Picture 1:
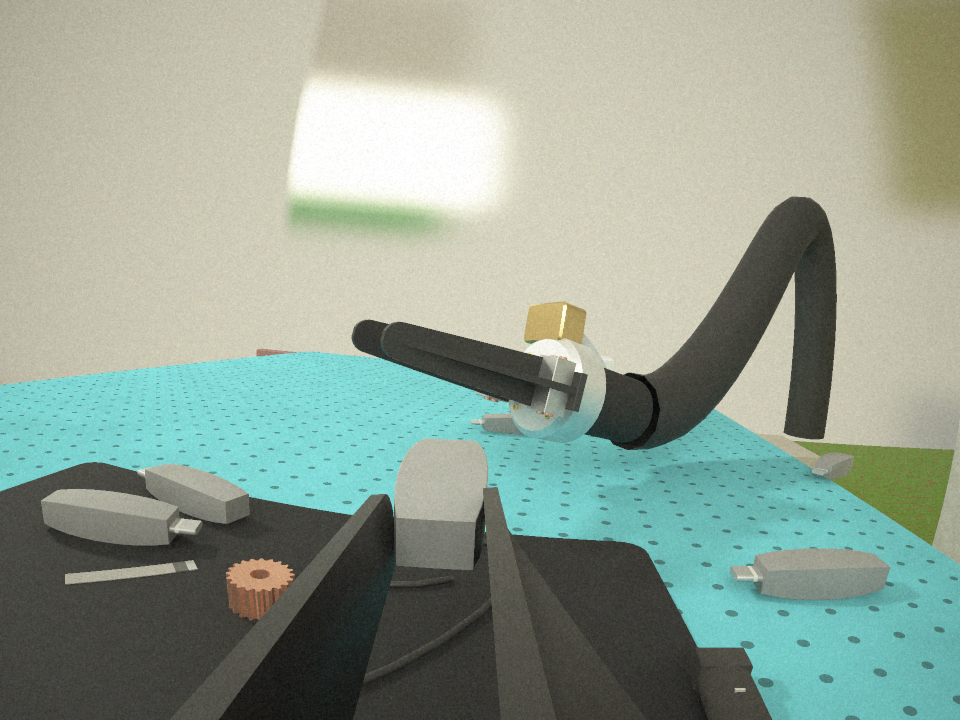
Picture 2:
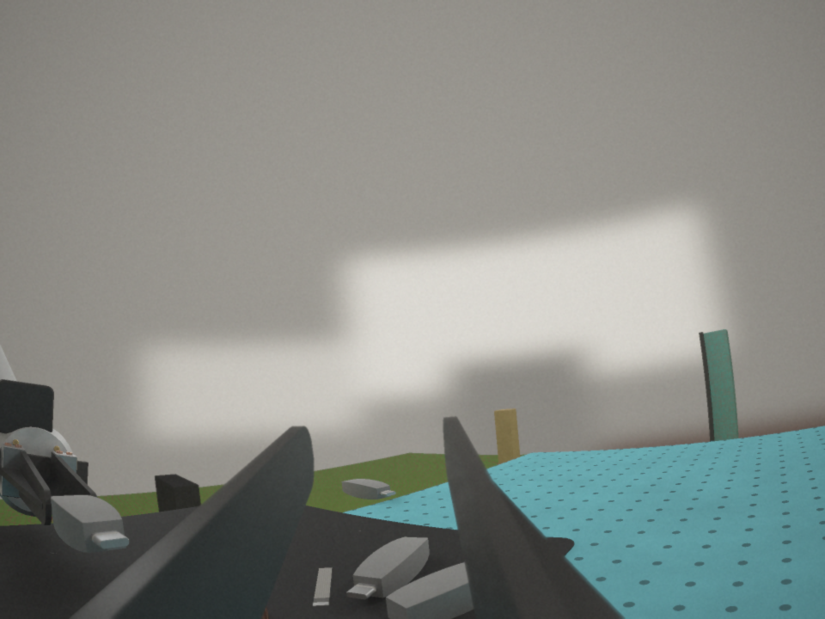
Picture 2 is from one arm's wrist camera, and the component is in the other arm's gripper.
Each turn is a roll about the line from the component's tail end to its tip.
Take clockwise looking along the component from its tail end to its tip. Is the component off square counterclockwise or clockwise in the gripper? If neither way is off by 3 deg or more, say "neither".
Clockwise
